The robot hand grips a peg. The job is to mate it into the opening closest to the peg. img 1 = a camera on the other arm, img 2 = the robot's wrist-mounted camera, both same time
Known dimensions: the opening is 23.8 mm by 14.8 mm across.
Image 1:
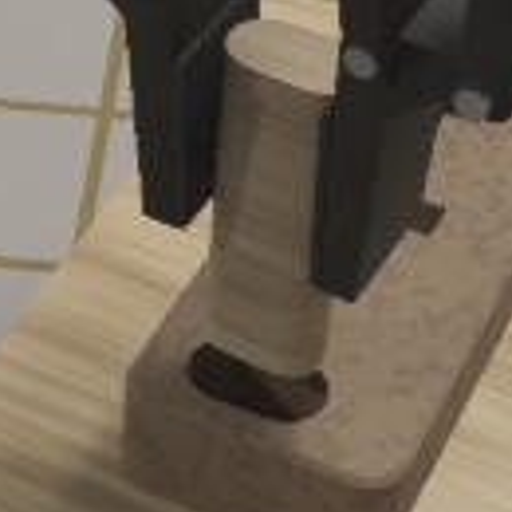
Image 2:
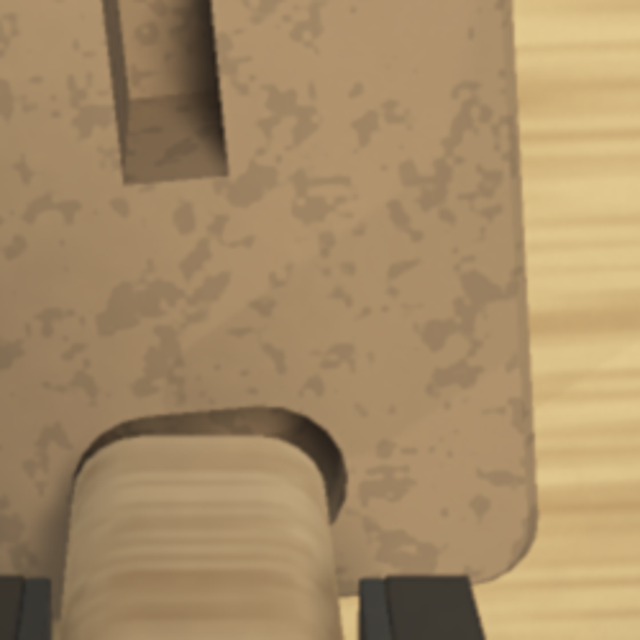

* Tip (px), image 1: (264, 339)
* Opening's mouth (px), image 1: (258, 379)
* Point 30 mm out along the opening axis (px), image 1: (274, 240)
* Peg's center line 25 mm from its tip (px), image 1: (278, 221)
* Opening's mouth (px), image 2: (209, 487)
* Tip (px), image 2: (199, 500)
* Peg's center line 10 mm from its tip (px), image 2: (200, 570)
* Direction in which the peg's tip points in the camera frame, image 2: [-0.01, -0.31, 0.95]
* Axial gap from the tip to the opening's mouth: 6.4 mm
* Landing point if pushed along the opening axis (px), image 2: (198, 460)
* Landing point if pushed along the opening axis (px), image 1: (260, 366)
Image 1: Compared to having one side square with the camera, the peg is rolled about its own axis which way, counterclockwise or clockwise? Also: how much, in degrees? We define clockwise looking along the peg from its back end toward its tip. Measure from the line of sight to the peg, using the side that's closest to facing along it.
25° clockwise
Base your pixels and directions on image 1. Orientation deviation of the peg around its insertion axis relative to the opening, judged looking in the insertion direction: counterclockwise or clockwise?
clockwise
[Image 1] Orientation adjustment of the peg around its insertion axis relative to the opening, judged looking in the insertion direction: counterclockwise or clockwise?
counterclockwise
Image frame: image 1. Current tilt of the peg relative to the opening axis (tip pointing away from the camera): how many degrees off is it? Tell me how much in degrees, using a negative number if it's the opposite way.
0
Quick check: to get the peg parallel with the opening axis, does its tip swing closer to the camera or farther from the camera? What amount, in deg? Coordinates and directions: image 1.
0°
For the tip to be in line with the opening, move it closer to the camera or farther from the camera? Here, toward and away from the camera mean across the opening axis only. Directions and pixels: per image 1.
Closer
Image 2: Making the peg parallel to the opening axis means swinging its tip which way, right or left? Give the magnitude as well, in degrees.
0°
